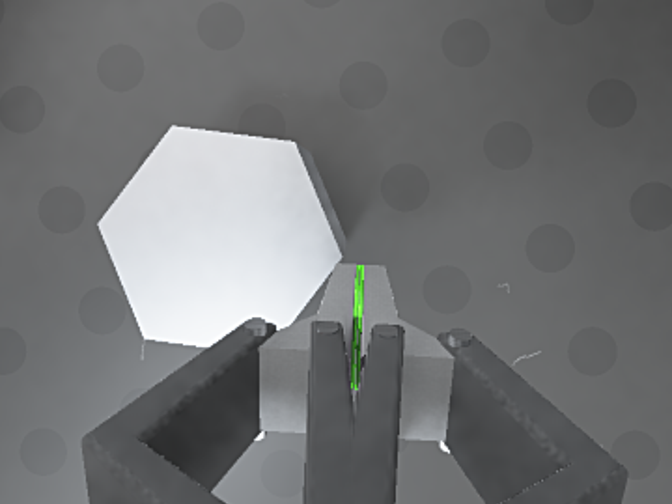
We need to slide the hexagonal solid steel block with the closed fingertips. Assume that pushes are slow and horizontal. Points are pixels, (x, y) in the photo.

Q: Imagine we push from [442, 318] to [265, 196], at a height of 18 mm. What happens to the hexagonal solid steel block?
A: It slides, and turns counterclockwise by about 35° (seen from above).
